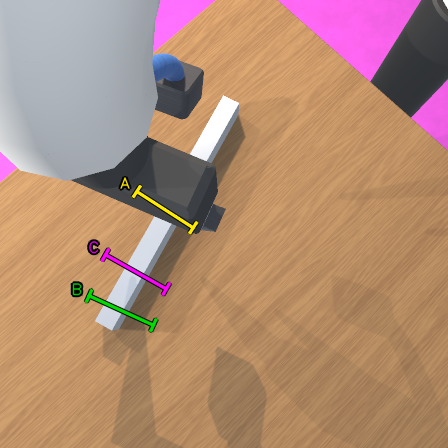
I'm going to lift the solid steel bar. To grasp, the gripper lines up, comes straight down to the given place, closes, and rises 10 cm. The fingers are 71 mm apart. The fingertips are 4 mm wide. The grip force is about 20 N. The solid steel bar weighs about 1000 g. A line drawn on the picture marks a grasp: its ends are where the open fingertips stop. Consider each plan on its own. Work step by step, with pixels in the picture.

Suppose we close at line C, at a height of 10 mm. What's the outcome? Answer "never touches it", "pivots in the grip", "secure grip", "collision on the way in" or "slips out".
Open fingertips: (105, 254) and (166, 288)
Way in: clear.
The fingers overlap it by 16 mm from their tips.
Width at the pads: 18 mm
Once gripped, the pads press on it head-on.
Weight: about 1000 g
Center of mass: (172, 209), 72 mm horizontally from the middle of where it's gripped
That's more twist than the pads can resist.
Answer: pivots in the grip

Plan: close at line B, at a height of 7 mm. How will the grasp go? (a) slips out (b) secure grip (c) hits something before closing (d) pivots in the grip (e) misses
Open fingertips: (89, 295) and (153, 325)
Way in: clear.
The fingers overlap it by 19 mm from their tips.
Width at the pads: 19 mm
Once gripped, the pads press on it head-on.
Weight: about 1000 g
Center of mass: (172, 209), 112 mm horizontally from the middle of where it's gripped
That's more twist than the pads can resist.
Answer: d
